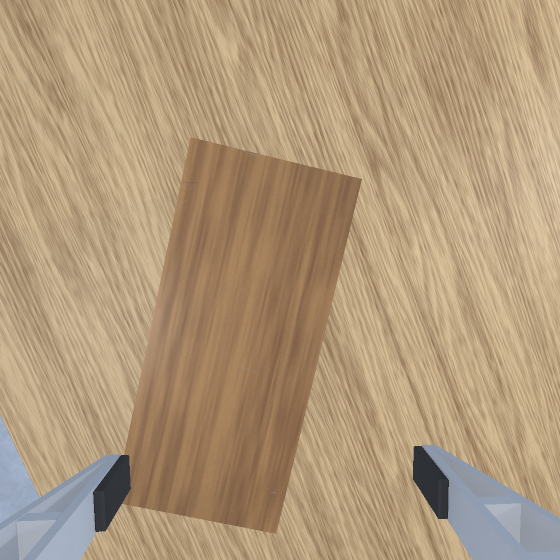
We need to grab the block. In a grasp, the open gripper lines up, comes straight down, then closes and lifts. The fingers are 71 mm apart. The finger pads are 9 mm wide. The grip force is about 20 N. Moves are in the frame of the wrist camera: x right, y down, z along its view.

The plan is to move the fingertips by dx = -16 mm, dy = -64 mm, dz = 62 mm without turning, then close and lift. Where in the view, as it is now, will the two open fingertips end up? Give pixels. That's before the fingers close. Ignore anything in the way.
[154, 241] and [319, 239]

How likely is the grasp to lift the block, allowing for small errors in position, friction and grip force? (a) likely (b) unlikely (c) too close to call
b

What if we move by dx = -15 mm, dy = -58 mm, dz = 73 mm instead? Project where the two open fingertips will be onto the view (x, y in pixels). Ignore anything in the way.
[166, 257] and [320, 255]
